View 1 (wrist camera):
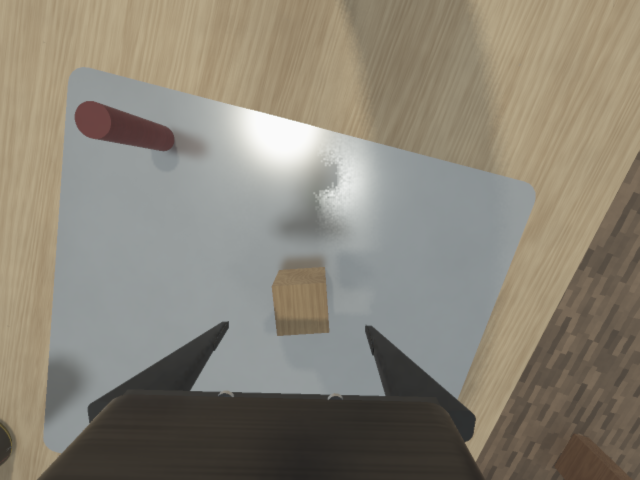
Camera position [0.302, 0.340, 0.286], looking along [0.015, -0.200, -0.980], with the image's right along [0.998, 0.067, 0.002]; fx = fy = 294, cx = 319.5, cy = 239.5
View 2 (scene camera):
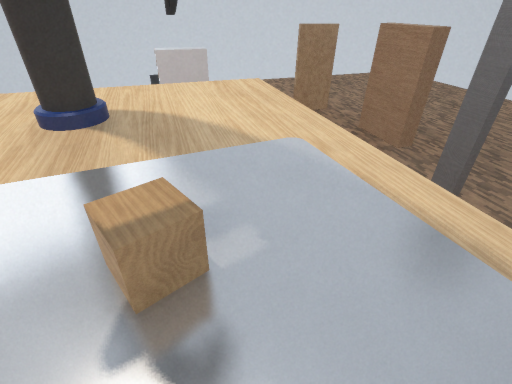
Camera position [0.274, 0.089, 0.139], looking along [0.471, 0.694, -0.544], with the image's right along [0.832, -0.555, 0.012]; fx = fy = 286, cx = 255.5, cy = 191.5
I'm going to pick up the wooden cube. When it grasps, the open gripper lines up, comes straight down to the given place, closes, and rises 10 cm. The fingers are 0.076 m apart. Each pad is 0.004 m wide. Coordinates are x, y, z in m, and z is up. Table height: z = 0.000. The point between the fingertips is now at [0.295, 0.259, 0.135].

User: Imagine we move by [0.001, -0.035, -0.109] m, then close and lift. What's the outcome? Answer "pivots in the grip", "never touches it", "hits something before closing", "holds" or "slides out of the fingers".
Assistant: holds

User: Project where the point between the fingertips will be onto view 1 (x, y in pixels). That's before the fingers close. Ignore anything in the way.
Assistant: [305, 304]

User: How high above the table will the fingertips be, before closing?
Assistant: 0.026 m

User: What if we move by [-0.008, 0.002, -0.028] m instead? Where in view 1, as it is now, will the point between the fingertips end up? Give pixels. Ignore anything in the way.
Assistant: [288, 301]

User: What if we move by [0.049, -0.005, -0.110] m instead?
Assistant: [358, 276]

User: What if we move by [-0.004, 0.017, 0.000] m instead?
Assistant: [291, 297]

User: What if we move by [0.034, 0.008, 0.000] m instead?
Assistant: [358, 316]
